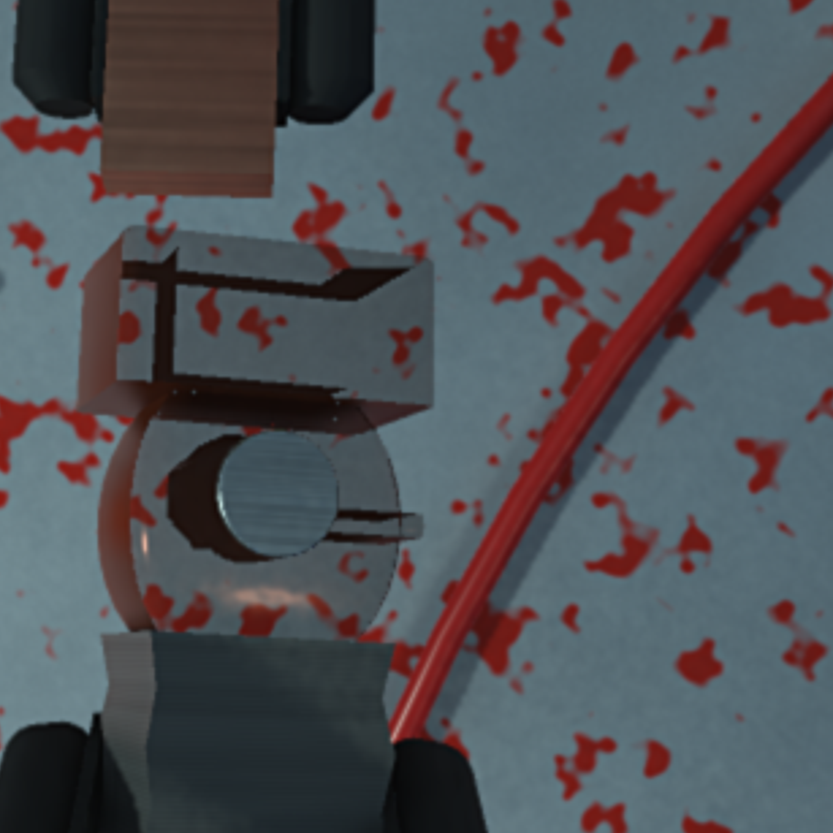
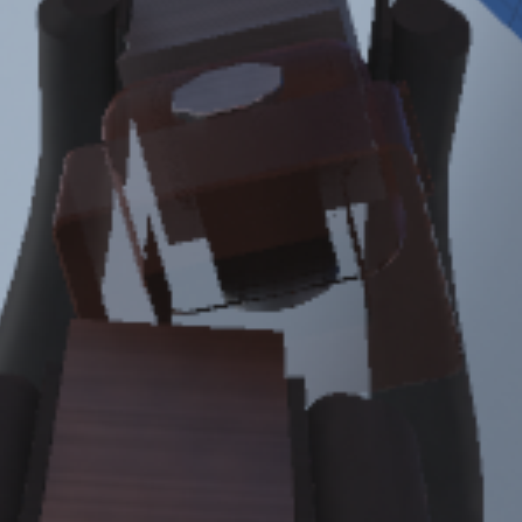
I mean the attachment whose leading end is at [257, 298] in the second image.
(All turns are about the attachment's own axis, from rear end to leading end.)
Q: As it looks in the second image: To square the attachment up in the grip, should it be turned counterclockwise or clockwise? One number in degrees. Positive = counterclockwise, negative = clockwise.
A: -17
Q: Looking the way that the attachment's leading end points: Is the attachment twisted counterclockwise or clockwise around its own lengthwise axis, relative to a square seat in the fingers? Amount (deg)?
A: Clockwise, 17 degrees
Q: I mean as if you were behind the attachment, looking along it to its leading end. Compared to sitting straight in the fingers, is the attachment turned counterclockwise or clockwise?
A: Clockwise
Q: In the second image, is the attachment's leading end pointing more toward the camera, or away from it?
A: Toward
